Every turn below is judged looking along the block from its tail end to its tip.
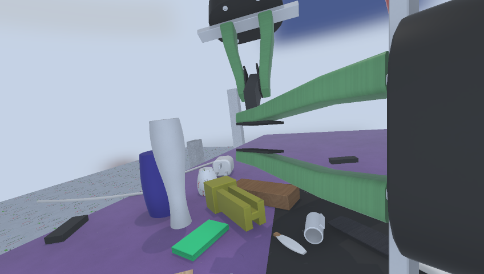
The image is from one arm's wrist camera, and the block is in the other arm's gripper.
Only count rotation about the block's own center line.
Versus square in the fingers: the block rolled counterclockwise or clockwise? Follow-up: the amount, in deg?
counterclockwise, 5°
